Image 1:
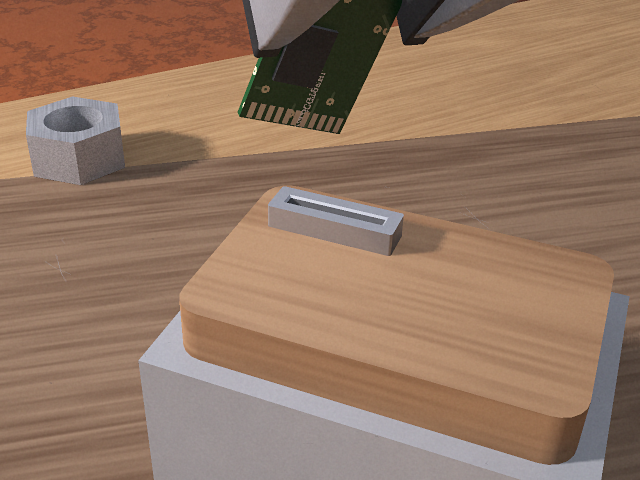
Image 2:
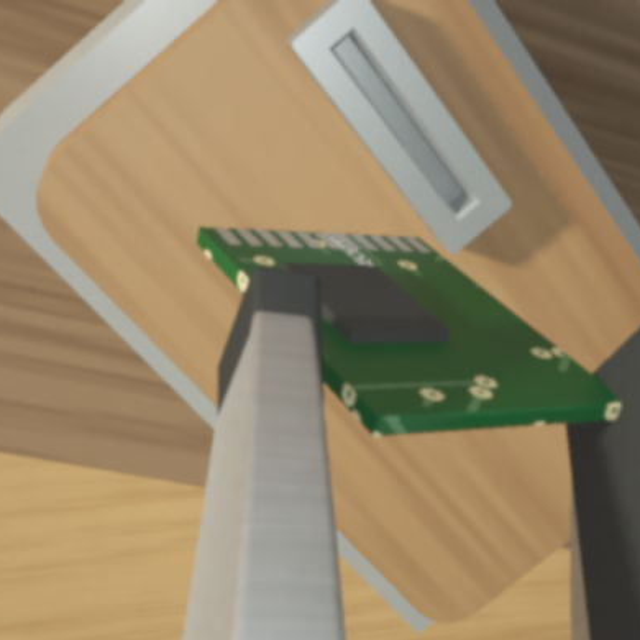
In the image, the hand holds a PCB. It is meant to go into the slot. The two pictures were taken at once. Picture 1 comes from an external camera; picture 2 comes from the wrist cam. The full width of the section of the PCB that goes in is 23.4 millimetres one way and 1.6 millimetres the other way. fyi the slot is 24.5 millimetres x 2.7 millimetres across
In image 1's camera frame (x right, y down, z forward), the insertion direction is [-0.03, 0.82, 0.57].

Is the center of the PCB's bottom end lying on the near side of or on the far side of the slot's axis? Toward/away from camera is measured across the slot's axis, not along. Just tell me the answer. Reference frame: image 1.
Near side

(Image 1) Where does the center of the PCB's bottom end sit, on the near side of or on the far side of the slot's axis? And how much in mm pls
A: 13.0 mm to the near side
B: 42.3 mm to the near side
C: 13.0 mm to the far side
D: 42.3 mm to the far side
A
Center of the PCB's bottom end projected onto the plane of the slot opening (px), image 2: (276, 182)

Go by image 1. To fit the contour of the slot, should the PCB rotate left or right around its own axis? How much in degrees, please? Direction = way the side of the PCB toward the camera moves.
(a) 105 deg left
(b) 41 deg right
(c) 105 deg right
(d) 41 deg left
d

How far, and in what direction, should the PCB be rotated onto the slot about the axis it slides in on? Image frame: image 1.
41 degrees clockwise
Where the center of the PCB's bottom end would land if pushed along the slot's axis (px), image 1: (289, 239)
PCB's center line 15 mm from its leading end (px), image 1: (316, 62)
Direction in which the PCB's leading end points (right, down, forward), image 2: [-0.50, -0.55, 0.67]
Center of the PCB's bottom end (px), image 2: (312, 239)
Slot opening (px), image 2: (408, 128)
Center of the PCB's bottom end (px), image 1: (289, 124)
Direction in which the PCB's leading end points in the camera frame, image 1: [-0.38, 0.75, 0.55]

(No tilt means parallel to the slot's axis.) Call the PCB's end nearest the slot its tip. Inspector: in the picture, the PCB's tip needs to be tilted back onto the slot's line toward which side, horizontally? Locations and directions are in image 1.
Right

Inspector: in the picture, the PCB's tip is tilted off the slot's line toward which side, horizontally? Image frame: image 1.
Left
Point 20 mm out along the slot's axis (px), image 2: (451, 156)
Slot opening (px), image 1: (335, 209)

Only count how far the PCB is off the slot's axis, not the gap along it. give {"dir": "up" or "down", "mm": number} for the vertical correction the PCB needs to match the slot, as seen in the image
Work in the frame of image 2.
{"dir": "up", "mm": 5.5}

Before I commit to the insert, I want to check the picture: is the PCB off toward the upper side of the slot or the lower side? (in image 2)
It's off toward the lower side in the picture.
